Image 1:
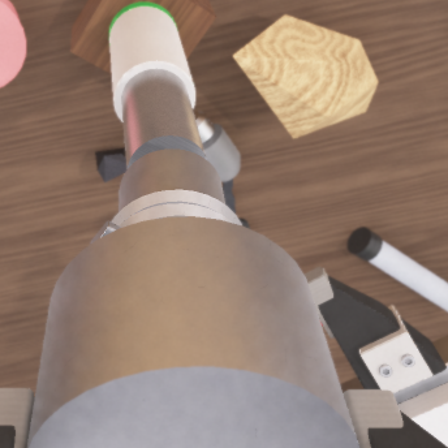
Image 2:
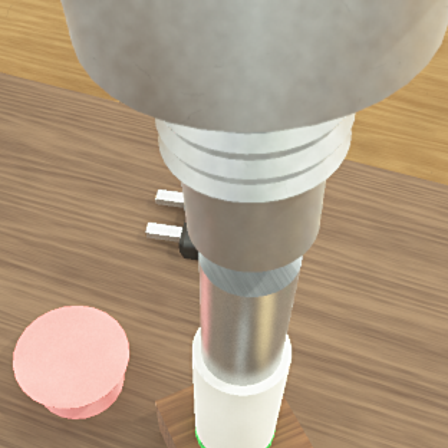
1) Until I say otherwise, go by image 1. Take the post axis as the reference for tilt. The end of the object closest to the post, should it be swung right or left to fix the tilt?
It should be swung left.
